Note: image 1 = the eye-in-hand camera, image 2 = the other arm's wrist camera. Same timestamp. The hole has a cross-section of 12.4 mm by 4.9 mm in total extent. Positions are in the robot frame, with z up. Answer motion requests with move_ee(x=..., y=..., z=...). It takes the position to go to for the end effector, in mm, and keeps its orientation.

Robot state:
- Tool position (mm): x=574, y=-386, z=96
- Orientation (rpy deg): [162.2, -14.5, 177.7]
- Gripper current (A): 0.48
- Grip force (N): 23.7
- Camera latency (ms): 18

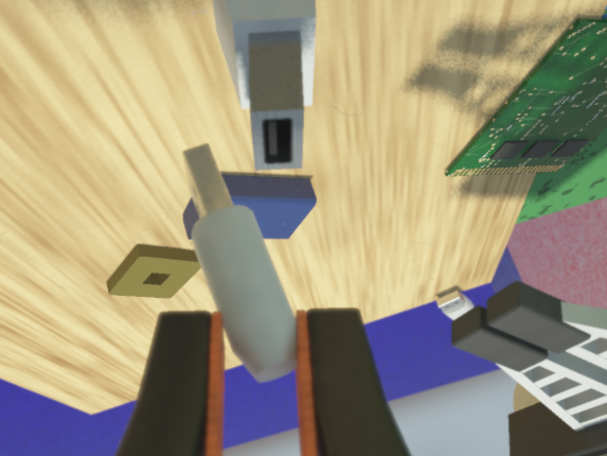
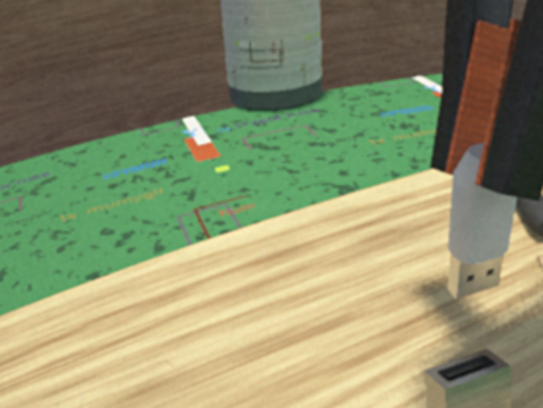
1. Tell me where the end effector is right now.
x=574, y=-386, z=96
